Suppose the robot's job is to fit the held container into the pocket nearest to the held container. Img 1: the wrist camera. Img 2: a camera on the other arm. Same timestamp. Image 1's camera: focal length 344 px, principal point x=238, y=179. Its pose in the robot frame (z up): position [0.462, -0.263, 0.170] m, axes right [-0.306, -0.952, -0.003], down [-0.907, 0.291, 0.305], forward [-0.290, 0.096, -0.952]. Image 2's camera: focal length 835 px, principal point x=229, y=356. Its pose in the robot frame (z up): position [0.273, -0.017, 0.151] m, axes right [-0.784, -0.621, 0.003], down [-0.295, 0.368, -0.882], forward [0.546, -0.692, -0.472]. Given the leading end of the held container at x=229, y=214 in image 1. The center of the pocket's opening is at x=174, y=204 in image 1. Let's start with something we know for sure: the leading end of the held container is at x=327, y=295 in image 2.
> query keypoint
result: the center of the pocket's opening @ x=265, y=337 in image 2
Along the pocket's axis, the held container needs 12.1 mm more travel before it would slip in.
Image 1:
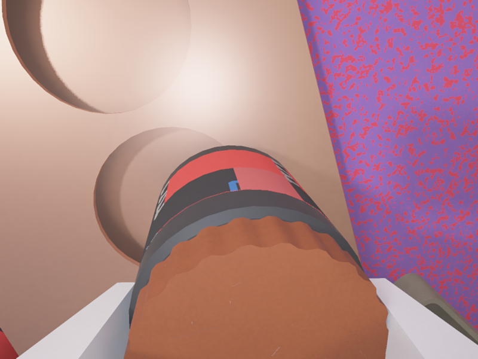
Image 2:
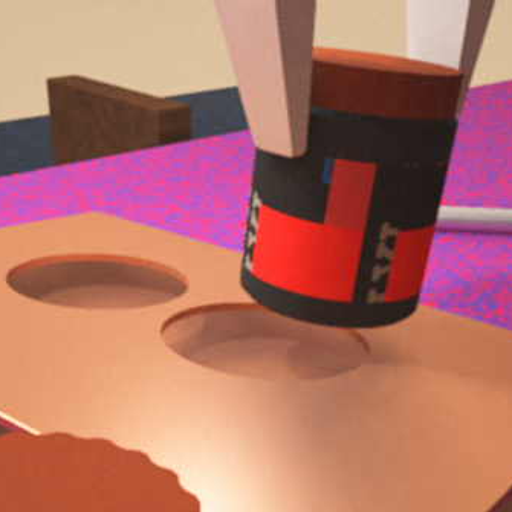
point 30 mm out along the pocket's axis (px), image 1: x=168, y=232
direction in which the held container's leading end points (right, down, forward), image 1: [-0.12, -0.32, 0.94]
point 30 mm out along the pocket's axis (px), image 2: x=274, y=248
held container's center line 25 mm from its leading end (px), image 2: x=339, y=223
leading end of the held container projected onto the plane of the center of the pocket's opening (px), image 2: x=322, y=328
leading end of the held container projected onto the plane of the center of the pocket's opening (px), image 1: x=227, y=204
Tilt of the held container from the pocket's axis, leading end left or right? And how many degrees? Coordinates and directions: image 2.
2° left
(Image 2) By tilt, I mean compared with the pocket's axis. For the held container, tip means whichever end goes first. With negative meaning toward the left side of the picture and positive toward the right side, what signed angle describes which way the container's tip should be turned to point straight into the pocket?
+2°
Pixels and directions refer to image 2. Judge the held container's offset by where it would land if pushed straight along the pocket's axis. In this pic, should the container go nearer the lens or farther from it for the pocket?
Nearer
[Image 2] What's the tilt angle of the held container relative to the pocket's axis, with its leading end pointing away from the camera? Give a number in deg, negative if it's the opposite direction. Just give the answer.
+2
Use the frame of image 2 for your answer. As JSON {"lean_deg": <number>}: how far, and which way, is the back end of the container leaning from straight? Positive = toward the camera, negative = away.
{"lean_deg": 2}
